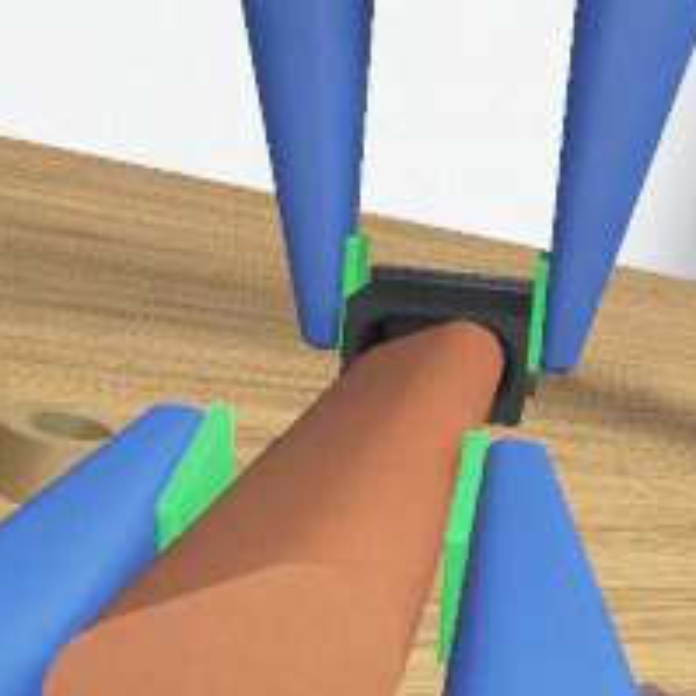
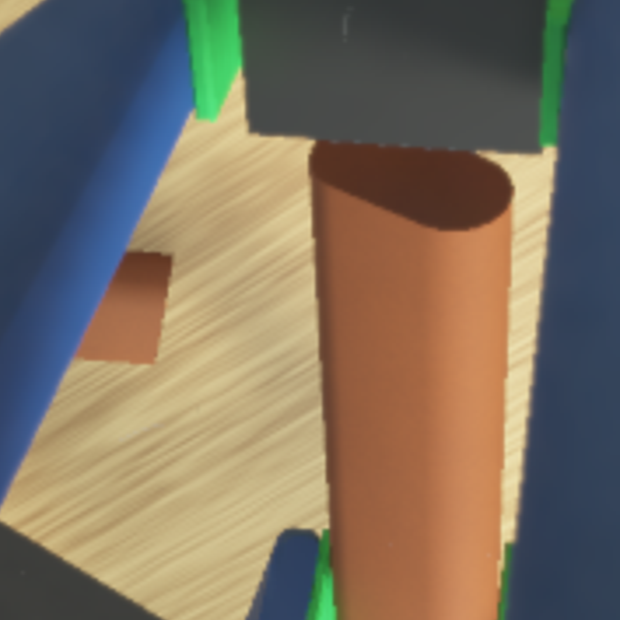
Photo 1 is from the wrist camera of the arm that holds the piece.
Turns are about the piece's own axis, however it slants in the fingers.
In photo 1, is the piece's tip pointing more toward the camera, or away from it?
away
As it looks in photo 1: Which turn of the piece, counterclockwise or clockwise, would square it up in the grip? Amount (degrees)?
clockwise, 24.6°
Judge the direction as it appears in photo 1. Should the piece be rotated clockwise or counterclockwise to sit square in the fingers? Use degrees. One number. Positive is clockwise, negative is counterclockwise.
24.6
